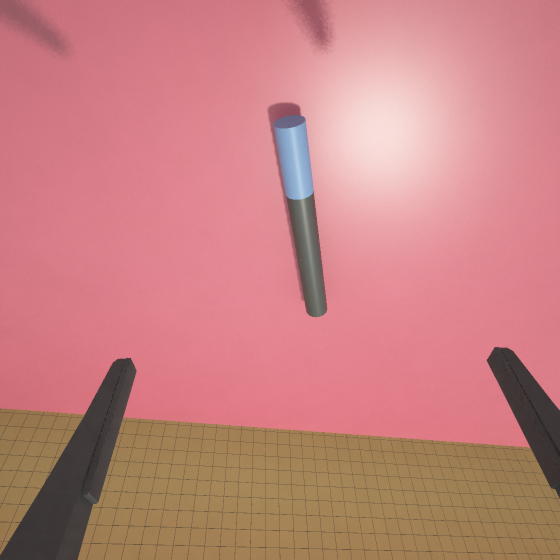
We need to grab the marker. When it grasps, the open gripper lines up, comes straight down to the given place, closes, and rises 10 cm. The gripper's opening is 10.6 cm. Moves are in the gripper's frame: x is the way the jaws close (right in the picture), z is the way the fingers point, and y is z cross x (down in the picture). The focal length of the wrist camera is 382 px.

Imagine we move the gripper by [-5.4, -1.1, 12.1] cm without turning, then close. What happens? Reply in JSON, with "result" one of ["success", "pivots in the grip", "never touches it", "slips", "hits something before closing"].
{"result": "hits something before closing"}
